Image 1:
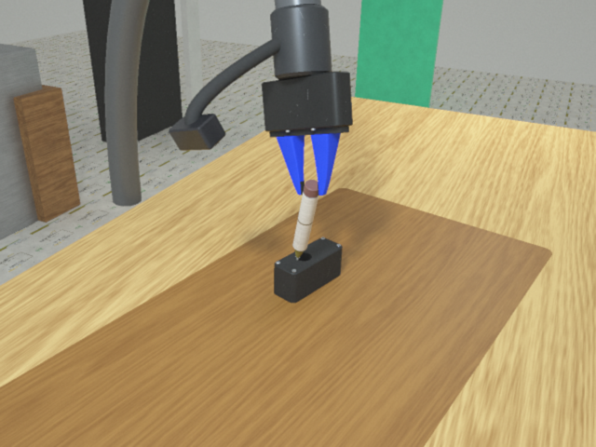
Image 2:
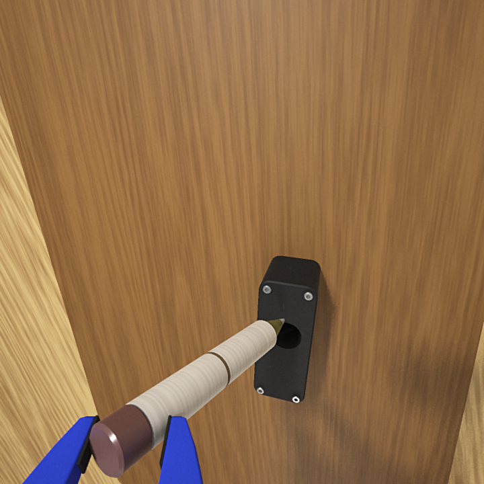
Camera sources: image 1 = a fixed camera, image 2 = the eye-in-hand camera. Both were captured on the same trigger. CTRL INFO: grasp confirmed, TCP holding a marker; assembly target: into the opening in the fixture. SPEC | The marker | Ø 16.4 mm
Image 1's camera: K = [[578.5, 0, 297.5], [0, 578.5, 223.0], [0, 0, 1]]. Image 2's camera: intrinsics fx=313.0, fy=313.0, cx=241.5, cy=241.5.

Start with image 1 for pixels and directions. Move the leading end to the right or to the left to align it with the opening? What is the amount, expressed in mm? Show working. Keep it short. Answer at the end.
Leading end at (297, 259), opening at (303, 256)
Gap along the axis ≈ 2.7 mm
Pushed straight in, it lands at (297, 261)
Its miss has a component of 6.3 px to the left
Scale that way ≈ 0.85 px/mm
Offset = 6.3 / 0.85 = 7.4 mm
Answer: Right, 7.4 mm
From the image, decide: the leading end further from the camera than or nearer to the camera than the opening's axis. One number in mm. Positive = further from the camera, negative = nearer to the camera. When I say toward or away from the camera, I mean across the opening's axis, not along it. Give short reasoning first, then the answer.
Image 1: leading end at (297, 259), opening at (303, 256)
Image 2: leading end at (283, 319), opening at (285, 335)
Let g be the gap along the axis, d the offset away from image 1's camera, and s the offset to the right in image 1
s ≈ -7.4 mm
In image 1 it looks -3.6 mm out along the axis: 0.86 g + 0.51 d = -3.6
In image 2 it looks -3.4 mm across the axis (right is positive): 0.73 d - 0.68 s = -3.4
Solving: g = 2.7 mm, d = -11.6 mm
Answer: -11.6
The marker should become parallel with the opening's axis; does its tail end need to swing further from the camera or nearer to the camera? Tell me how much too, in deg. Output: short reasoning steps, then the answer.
If it were straight, the marker would be seen about 59° from end-on
It's seen about 39° from end-on
Its tail end leans 59 - 39 = 20° nearer to the camera, so its leading end points further from the camera
Answer: Further, 20°
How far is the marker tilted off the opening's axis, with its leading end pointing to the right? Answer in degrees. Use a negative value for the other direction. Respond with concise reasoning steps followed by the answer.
Leading end at (297, 259)
50 mm back along its center line: (303, 231)
If it were straight, that would be at (298, 221)
The difference has a component of 5.2 px to the right
At about 0.9 px/mm, that's 5.2 / 0.9 = 5.8 mm
Its tail end leans asin(5.8 / 50) = 7° that way, so its leading end points to the left
Answer: -7
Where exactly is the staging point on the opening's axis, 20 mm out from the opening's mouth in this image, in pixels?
(304, 241)
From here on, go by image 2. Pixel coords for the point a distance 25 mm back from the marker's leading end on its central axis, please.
(263, 334)
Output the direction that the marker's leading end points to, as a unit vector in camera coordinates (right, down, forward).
[0.54, -0.11, 0.83]
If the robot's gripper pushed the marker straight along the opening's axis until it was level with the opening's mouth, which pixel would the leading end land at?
(284, 317)
